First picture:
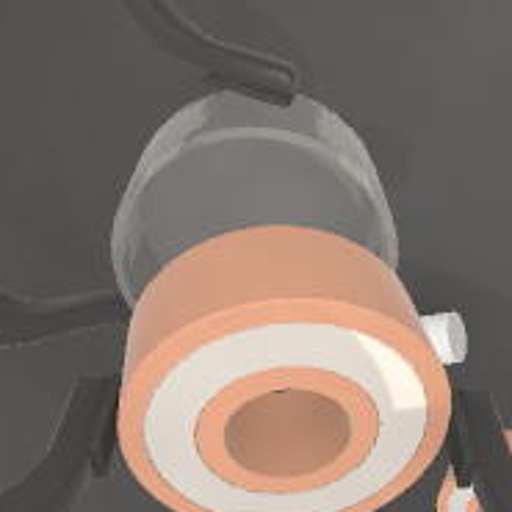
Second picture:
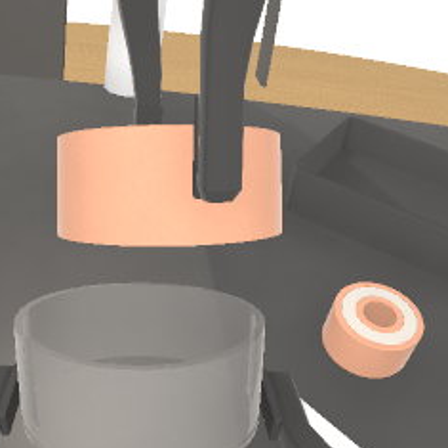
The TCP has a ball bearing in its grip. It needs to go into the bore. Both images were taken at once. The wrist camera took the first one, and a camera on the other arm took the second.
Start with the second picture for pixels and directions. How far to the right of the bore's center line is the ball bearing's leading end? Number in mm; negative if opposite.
+6
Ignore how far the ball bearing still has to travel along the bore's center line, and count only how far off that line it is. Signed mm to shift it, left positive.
6 mm
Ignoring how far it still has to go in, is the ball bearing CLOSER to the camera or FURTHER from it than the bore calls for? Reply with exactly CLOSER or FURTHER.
FURTHER
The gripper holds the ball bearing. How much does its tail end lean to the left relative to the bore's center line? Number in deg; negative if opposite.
+1
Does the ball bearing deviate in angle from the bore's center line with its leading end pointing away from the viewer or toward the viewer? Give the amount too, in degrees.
Toward, 5°
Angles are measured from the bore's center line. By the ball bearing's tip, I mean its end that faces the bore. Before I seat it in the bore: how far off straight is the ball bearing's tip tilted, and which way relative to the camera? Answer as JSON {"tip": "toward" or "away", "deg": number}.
{"tip": "toward", "deg": 5}
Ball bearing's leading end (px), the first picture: (274, 352)
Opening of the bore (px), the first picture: (254, 262)
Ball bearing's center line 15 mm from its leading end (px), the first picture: (284, 413)
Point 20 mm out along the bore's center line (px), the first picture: (251, 327)
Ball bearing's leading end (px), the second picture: (169, 232)
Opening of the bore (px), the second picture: (139, 316)
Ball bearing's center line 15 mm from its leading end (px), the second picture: (168, 161)
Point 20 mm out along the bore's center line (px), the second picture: (139, 221)
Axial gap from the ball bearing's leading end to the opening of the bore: 17 mm
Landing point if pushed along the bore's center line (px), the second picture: (169, 308)
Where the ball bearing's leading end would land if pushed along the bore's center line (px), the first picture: (273, 296)
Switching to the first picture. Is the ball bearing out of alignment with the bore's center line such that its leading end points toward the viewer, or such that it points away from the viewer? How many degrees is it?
0°
